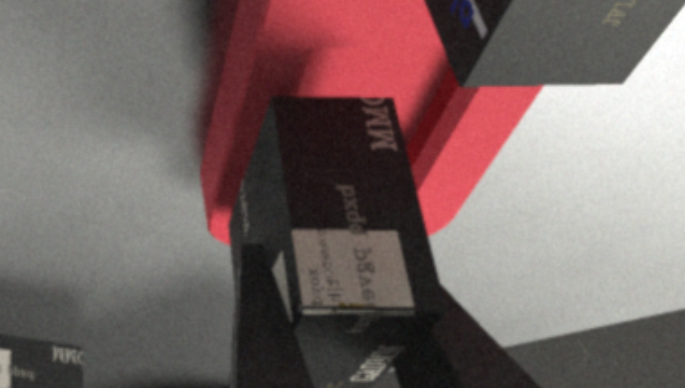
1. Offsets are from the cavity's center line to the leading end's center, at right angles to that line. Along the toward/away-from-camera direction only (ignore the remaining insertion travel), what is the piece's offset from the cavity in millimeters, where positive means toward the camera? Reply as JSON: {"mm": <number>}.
{"mm": 4.9}
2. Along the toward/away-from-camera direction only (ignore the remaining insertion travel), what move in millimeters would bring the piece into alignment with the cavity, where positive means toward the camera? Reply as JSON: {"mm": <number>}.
{"mm": -4.9}
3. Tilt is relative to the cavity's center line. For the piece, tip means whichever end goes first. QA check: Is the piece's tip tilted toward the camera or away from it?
The tip is tilted 3° toward the camera.
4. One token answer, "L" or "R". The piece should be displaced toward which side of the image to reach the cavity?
R
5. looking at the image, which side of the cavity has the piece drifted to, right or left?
left
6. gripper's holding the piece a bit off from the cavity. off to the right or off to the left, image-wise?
to the left
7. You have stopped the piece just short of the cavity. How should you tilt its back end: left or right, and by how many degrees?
Right, 4°
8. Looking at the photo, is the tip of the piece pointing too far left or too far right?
It's pointing too far right.
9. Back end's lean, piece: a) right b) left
b
